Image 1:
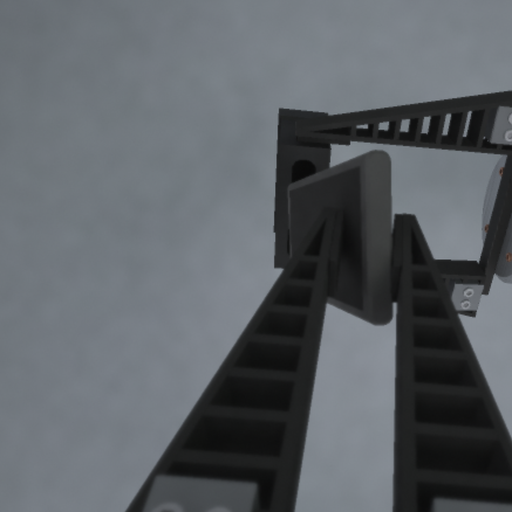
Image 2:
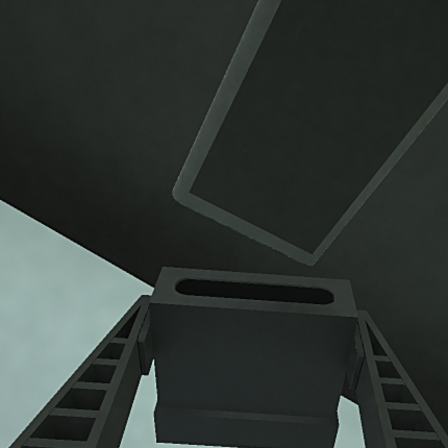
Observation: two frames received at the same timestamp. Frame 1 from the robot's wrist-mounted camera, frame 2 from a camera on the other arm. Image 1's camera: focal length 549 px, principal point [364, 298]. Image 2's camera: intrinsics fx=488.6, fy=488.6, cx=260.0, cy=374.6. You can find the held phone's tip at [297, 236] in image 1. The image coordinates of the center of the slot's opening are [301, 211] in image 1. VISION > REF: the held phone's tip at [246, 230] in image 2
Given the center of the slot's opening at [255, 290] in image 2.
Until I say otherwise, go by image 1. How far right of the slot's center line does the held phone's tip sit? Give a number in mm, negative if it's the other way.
-2
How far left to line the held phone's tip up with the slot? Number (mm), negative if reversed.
-2
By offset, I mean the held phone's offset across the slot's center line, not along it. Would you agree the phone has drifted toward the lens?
No
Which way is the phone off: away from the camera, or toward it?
away
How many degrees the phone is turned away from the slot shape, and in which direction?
3° counterclockwise
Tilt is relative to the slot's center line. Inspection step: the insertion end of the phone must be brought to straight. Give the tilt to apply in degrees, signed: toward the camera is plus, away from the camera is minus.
25°
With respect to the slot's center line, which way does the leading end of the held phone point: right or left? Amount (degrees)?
Left, 12°
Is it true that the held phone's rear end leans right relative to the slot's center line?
Yes
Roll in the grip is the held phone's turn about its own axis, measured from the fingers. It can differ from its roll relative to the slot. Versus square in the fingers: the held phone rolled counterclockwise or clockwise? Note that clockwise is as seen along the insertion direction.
Counterclockwise
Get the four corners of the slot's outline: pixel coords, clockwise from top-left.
[292, 159], [316, 161], [308, 258], [287, 257]
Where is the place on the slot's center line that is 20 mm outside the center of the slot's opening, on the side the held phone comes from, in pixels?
[301, 229]
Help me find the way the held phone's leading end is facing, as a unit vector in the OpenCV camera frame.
[-0.32, -0.11, 0.94]
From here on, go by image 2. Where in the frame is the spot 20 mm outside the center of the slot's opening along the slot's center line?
[259, 230]
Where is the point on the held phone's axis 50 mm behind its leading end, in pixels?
[349, 65]
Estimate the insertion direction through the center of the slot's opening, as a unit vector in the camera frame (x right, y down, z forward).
[-0.07, 0.77, 0.63]
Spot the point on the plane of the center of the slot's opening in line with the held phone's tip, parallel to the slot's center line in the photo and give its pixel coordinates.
[243, 287]
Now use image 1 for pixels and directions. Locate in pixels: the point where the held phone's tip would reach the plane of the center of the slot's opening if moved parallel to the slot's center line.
[296, 219]
